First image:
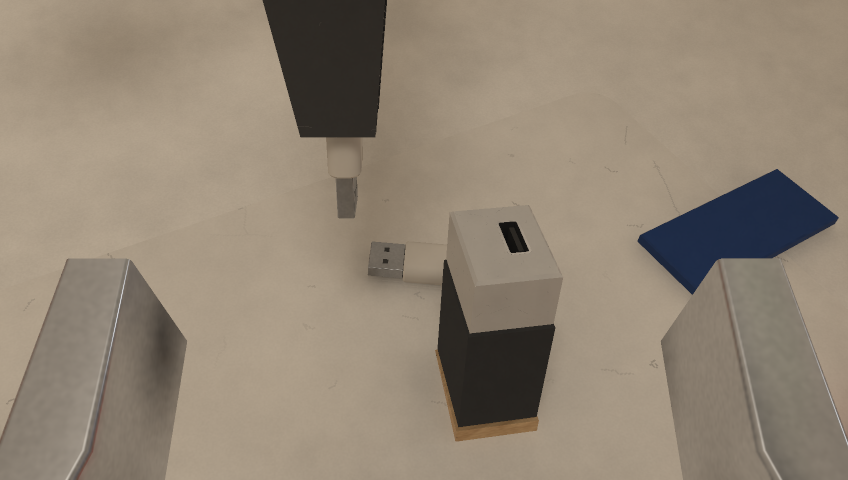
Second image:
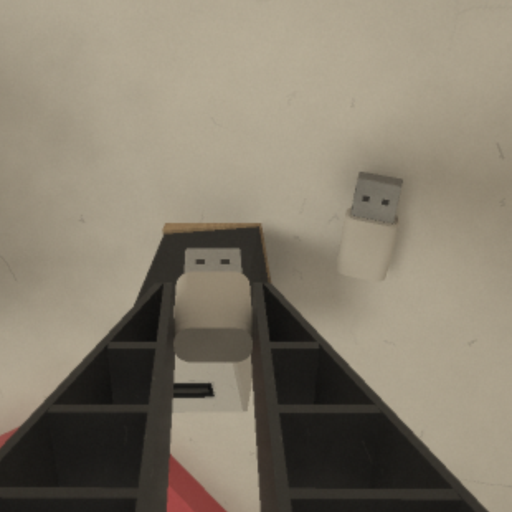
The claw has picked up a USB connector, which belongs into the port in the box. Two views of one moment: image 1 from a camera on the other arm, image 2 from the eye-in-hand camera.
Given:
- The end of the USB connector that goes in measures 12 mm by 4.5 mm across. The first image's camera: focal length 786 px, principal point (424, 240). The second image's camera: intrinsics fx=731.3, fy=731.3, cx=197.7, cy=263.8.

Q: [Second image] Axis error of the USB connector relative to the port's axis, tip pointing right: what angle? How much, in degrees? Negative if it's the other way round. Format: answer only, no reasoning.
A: -9

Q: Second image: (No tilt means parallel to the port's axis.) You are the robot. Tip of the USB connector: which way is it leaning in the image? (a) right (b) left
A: b

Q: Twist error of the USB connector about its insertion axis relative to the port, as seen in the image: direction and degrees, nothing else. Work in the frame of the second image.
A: clockwise 10°

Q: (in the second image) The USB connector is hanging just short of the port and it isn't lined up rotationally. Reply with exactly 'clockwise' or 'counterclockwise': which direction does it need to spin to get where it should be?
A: counterclockwise
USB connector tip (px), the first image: (348, 207)
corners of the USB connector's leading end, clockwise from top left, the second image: (185, 248), (240, 248), (240, 265), (185, 265)
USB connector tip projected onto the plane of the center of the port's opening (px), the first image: (348, 216)
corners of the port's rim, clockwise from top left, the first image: (497, 222), (516, 221), (529, 251), (510, 253)
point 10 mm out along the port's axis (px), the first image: (517, 206)
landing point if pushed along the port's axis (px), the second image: (215, 249)
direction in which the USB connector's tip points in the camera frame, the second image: [0.02, -0.53, 0.85]
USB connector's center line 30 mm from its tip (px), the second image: (213, 341)
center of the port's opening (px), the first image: (513, 236)
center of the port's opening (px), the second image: (189, 390)
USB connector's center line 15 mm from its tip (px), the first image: (345, 155)
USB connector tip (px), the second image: (212, 257)

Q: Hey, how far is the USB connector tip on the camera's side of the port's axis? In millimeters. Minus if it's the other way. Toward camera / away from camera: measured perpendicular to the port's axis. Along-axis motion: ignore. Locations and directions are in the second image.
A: 44.1

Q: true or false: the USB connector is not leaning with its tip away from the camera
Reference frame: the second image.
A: false

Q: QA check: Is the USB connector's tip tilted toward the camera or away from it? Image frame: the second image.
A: The tip is tilted 4° away from the camera.

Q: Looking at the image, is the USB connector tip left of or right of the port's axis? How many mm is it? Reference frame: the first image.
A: left, 44.0 mm
